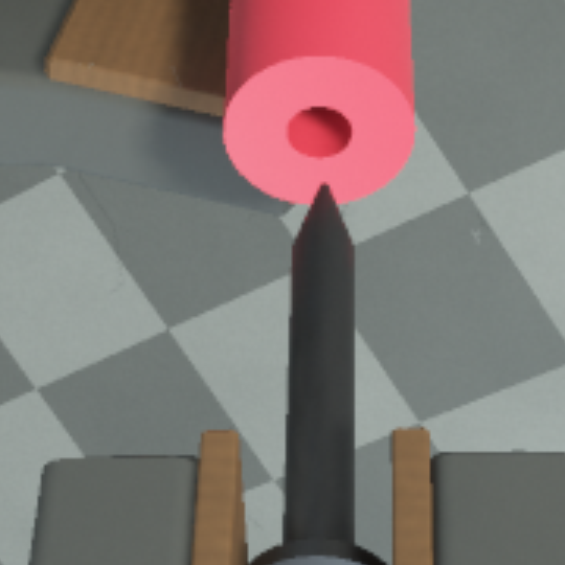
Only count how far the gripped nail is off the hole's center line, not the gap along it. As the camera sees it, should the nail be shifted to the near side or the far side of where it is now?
the far side
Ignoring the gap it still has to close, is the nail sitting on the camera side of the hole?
Yes
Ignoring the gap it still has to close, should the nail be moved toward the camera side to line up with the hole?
No
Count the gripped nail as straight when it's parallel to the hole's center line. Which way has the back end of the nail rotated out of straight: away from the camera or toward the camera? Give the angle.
Away from the camera, 2°
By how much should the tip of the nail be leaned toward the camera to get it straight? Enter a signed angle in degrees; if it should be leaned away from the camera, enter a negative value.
-2°
